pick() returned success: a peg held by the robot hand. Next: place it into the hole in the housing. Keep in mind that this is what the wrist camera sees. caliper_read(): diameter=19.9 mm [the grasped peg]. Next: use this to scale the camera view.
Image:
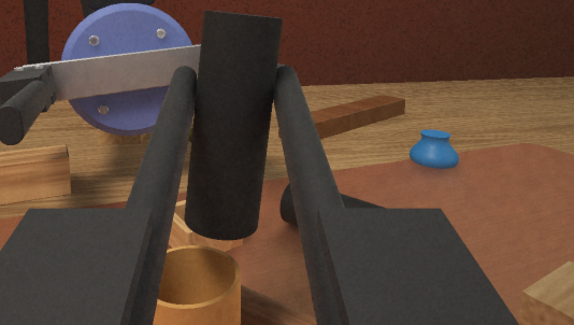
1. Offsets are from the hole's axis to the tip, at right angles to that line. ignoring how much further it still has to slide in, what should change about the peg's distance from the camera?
make it closer

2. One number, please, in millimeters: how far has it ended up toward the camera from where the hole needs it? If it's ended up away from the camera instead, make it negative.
-9 mm

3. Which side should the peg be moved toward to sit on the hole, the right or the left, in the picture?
left

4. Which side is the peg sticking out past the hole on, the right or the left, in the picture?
right

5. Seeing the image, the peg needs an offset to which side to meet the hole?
The left

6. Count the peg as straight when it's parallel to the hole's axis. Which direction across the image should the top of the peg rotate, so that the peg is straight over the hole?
Left

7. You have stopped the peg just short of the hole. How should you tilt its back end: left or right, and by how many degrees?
Left, 6°
